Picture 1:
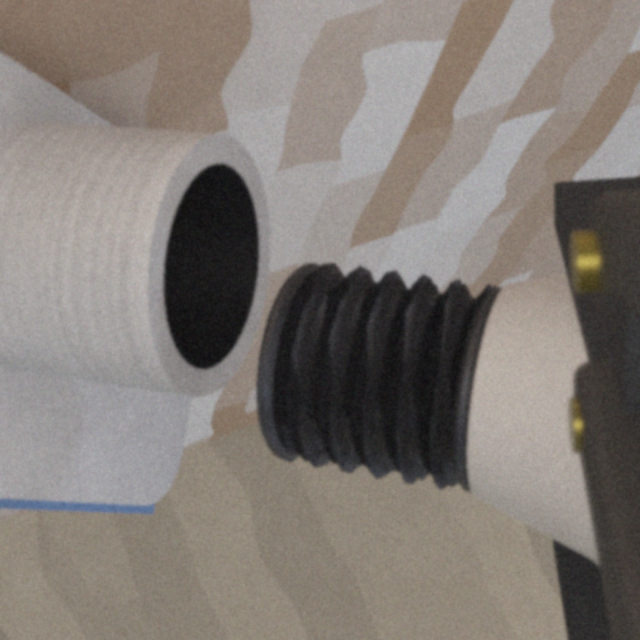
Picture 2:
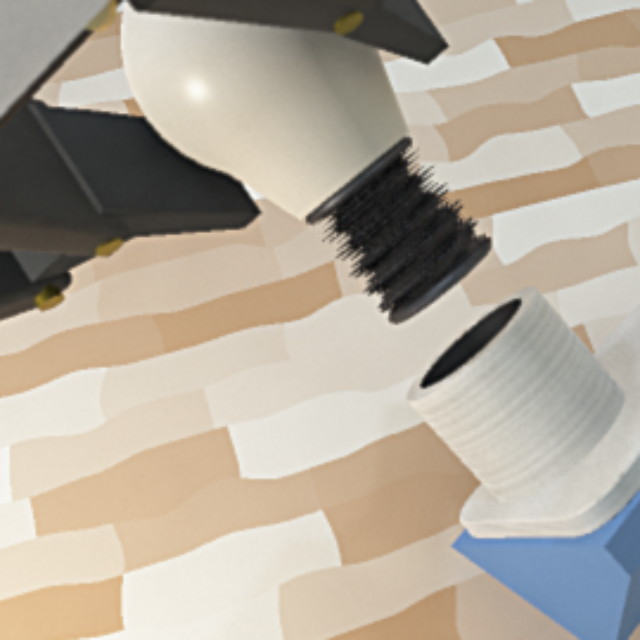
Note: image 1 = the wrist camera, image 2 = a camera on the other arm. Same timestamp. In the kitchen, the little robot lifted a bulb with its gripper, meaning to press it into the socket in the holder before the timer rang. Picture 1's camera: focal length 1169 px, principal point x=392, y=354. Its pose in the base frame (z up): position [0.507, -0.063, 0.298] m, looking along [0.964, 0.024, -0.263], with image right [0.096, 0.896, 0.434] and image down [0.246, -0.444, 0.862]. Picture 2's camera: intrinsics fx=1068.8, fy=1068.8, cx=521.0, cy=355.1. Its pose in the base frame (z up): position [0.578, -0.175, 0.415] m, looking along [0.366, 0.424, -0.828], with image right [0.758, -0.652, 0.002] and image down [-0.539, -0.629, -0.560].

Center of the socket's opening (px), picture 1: x=215, y=267
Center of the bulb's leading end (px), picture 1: x=294, y=360
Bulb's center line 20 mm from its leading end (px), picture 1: x=446, y=383
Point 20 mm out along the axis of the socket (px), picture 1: x=356, y=283
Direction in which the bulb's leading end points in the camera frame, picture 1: [-0.95, -0.14, 0.27]
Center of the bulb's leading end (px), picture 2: x=443, y=284
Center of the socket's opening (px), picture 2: x=470, y=342
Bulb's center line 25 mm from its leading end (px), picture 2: x=358, y=180
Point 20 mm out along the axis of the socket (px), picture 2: x=405, y=268
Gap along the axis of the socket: 13.9 mm
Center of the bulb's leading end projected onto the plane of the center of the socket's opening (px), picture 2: x=490, y=338
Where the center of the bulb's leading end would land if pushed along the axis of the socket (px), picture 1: x=195, y=346
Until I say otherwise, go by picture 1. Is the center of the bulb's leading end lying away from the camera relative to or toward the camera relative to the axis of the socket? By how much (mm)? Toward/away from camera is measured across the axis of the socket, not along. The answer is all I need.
Toward, 2.9 mm
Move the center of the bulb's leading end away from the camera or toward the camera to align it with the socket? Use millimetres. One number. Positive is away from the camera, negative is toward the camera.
2.9
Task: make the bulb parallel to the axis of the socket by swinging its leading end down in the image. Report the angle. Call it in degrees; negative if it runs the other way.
1
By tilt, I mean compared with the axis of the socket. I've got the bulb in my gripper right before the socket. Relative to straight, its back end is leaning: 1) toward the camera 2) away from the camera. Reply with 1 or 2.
2
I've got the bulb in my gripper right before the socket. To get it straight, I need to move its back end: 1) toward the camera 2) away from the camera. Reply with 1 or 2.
1
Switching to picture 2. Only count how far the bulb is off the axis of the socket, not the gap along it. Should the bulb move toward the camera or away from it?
away
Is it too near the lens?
Yes
